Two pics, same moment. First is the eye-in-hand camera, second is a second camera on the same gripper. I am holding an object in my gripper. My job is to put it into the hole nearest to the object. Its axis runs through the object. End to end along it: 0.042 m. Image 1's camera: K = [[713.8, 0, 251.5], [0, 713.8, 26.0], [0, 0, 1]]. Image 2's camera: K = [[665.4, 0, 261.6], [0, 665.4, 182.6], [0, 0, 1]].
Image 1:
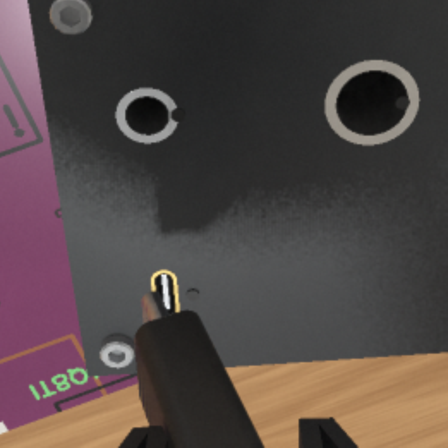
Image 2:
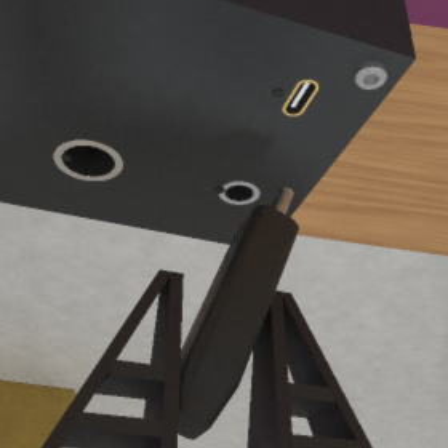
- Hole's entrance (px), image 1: (165, 295)
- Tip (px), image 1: (152, 315)
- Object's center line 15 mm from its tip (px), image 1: (189, 405)
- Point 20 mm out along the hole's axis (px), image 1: (155, 407)
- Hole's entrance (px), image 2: (300, 98)
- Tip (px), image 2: (279, 199)
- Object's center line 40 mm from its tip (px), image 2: (188, 412)
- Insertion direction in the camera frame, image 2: [-0.01, -0.82, 0.58]
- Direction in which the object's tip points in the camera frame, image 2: [0.32, -0.70, 0.64]
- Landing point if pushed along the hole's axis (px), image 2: (278, 132)
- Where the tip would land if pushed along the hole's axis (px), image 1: (160, 242)
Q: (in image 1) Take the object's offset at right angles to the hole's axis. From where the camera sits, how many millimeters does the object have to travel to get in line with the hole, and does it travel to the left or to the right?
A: 2 mm, to the right
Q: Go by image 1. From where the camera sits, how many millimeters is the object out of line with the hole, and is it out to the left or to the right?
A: 2 mm, to the left
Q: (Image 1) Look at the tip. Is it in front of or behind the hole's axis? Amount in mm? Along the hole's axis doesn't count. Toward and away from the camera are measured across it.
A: In front, 10 mm
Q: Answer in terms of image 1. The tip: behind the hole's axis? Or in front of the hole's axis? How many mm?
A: In front, 10 mm
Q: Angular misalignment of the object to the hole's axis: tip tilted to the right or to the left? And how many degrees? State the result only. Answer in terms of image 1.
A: Left, 20°
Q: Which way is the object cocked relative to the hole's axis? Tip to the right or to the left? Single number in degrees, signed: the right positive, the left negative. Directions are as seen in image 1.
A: -20
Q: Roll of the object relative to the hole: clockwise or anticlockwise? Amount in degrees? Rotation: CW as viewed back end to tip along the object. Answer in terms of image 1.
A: Clockwise, 1°
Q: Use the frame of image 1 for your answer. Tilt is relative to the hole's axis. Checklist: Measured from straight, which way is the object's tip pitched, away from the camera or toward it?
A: The tip is pitched 4° away from the camera.
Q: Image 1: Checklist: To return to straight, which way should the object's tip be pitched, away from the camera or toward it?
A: The tip should be pitched 4° toward the camera.
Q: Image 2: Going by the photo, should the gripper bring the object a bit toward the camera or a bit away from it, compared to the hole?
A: A bit toward the camera, 9 mm.
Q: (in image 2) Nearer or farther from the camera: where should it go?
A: nearer
